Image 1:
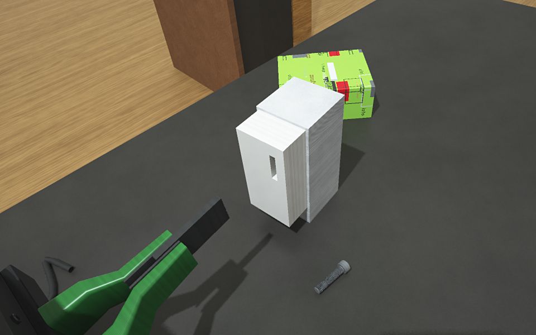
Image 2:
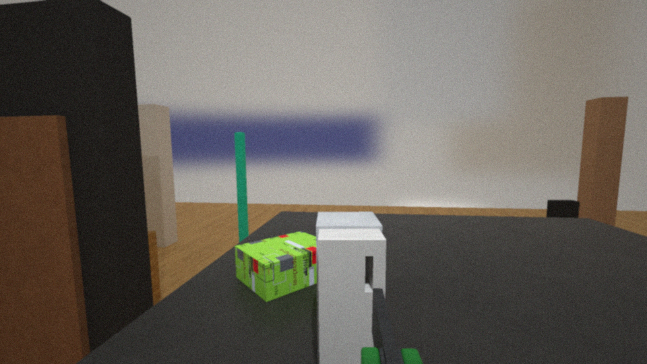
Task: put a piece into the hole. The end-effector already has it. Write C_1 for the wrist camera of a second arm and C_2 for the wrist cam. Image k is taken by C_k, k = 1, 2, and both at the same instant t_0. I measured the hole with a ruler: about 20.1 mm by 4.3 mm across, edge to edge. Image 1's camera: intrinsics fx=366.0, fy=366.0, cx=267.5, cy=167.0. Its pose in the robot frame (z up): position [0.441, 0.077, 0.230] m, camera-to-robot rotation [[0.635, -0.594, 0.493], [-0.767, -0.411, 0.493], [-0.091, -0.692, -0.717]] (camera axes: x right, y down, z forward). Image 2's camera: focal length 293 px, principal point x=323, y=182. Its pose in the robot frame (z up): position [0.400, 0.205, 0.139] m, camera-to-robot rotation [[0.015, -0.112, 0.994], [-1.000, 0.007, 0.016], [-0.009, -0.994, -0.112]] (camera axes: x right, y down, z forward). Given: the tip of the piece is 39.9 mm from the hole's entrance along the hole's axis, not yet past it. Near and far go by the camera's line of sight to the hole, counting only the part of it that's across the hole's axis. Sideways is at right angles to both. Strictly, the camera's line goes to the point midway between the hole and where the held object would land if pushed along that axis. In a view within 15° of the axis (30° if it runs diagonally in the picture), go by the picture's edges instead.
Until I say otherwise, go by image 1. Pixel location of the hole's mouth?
x=273, y=168

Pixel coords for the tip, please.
x=223, y=206

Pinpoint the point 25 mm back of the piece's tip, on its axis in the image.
x=189, y=239

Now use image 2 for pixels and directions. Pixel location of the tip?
x=376, y=310

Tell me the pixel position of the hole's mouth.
x=369, y=274

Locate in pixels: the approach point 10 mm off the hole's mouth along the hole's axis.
x=371, y=282

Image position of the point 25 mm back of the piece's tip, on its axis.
x=386, y=360

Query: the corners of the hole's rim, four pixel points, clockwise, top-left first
x=365, y=256, x=373, y=256, x=372, y=292, x=364, y=292

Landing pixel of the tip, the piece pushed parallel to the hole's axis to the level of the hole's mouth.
x=364, y=269

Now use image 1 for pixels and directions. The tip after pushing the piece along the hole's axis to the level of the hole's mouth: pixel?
x=269, y=163

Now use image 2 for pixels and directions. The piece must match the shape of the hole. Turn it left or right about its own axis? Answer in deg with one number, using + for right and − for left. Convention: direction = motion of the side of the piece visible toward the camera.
0.0

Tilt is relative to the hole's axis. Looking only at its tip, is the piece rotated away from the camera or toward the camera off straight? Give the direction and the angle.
Toward the camera, 4.4°

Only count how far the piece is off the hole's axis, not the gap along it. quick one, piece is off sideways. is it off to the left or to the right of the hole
to the left

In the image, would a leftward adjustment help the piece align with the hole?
No

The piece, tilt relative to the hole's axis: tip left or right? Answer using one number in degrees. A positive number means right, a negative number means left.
4.2

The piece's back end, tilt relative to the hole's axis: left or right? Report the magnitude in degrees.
Left, 4.2°

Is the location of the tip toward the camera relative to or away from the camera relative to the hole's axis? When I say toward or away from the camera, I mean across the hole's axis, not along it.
Toward

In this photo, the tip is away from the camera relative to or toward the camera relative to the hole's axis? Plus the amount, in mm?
Toward, 3.4 mm
